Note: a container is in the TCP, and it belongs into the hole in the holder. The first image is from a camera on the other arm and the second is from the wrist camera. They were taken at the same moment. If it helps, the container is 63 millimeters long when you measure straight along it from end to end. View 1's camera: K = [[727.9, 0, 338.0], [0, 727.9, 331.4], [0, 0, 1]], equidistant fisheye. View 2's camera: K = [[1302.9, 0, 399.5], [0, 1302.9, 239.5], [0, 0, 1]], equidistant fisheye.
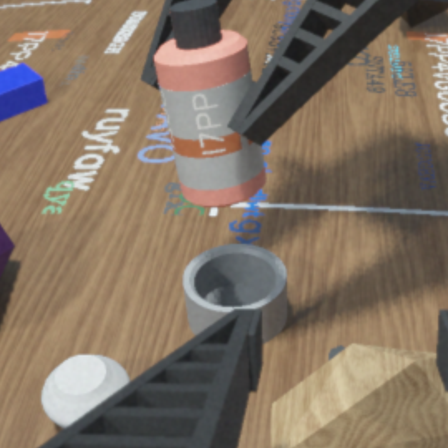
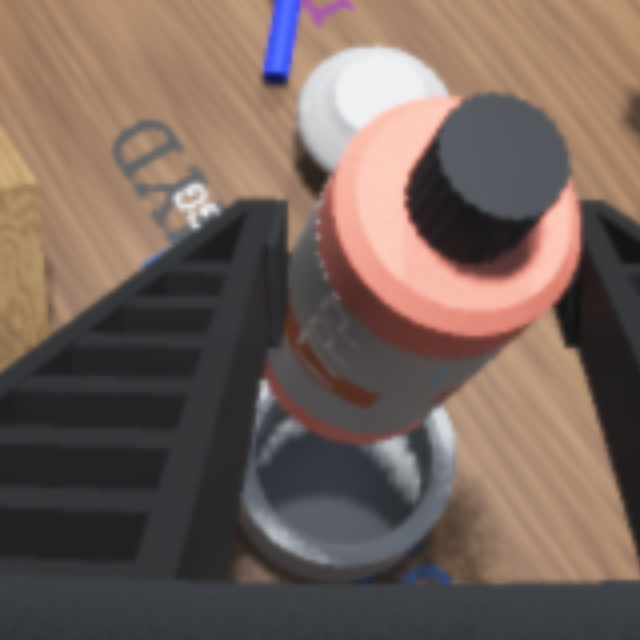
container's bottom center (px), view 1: (225, 189)
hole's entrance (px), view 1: (234, 276)
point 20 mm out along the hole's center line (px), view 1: (231, 233)
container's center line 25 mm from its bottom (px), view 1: (212, 119)
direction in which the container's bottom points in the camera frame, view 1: [0.08, 0.76, 0.65]
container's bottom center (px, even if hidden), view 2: (351, 350)
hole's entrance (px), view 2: (344, 454)
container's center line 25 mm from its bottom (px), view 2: (400, 288)
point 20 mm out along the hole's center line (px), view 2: (356, 424)
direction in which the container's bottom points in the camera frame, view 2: [-0.27, 0.38, 0.88]
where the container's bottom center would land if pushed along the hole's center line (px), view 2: (327, 427)
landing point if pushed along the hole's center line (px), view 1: (232, 286)
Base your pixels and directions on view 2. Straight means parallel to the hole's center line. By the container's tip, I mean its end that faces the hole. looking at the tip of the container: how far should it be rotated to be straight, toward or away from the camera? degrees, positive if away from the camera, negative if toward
+3°
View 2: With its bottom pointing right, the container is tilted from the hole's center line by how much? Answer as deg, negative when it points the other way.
-8
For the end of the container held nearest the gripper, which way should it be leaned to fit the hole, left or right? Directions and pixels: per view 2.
left
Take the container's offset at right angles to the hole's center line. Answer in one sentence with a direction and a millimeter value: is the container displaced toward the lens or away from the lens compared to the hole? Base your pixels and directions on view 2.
It is displaced 3.5 mm away from the lens.
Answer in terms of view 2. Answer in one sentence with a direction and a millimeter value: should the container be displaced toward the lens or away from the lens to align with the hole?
It should be displaced 3.5 mm toward the lens.
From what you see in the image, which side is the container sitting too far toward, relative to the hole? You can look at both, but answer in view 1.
The left
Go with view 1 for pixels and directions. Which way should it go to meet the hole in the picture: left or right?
Right
